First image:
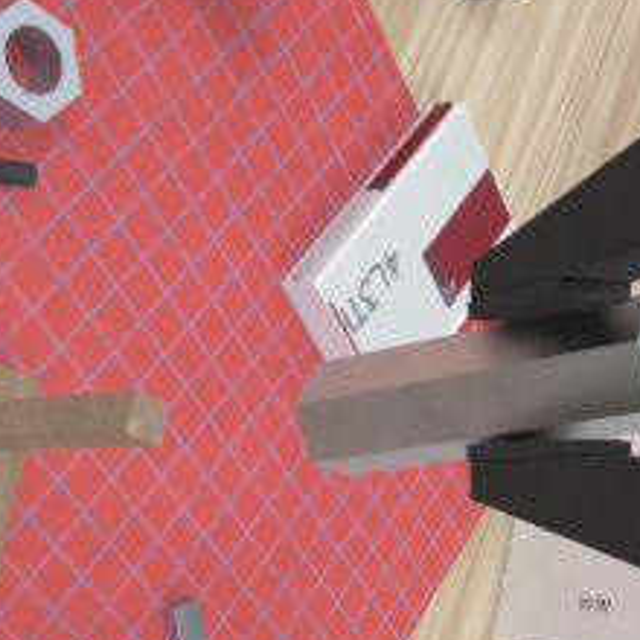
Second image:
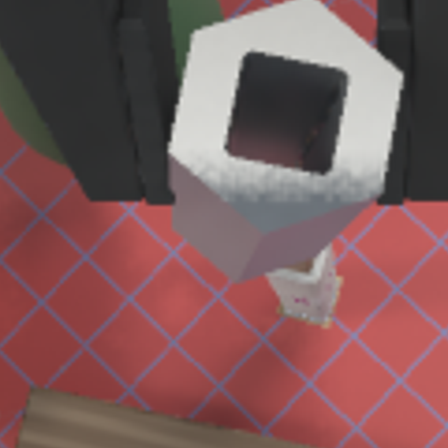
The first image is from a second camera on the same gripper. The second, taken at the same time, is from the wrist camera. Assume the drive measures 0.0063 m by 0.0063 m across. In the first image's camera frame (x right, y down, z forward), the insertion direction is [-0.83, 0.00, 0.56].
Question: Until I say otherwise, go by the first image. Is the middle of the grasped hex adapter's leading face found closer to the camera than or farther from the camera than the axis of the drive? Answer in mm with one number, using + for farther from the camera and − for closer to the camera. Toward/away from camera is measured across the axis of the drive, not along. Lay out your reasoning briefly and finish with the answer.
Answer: Leading end at [331, 420], drive at [148, 418]
Gap along the axis ≈ 29.5 mm
Pushed straight on, it lands at [173, 427]
Its miss has a component of 24.2 px farther from the camera
Scale that way ≈ 5.38 px/mm
Offset = 24.2 / 5.38 = 4.5 mm
So: 4.5

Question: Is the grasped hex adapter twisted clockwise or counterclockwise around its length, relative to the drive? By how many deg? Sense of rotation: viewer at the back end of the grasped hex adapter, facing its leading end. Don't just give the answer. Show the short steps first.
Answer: Across its leading end, its midline runs from [329, 469] to [333, 371]
Matched to the drive, that would run from [327, 468] to [336, 372]
So it's rolled about 5° counterclockwise
So: 5 deg counterclockwise

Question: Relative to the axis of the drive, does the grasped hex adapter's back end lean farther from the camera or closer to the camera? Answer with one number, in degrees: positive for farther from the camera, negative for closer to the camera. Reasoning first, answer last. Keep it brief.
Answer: If it were straight, the grasped hex adapter would be seen about 50° from end-on
It's seen about 52° from end-on
Its back end leans 52 - 50 = 2° farther from the camera, so its leading end points closer to the camera
So: 2

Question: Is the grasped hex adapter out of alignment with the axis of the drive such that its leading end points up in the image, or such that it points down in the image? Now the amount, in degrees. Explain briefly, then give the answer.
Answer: Leading end at [331, 420]
30 mm back along its center line: [530, 384]
If it were straight, that would be at [529, 411]
The difference has a component of 26.8 px up in the image
At about 8.61 px/mm, that's 26.8 / 8.61 = 3.1 mm
Its back end leans asin(3.1 / 30) = 6° that way, so its leading end points down in the image
So: 6 deg down
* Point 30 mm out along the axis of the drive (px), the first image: [310, 410]
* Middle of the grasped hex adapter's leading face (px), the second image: [252, 201]
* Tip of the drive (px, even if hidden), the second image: [278, 195]
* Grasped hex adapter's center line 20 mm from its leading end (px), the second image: [263, 172]
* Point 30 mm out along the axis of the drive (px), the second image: [263, 150]
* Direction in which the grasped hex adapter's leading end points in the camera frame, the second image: [-0.11, 0.15, 0.98]
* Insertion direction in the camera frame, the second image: [0.00, 0.17, 0.99]
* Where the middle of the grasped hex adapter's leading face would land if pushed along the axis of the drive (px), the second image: [268, 237]

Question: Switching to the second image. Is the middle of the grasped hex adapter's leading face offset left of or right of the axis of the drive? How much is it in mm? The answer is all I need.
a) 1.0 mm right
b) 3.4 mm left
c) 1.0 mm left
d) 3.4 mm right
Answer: c

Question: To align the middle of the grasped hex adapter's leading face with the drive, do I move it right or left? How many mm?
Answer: 1.0 mm right

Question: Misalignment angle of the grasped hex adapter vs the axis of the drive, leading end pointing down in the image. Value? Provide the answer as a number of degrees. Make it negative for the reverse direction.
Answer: -1
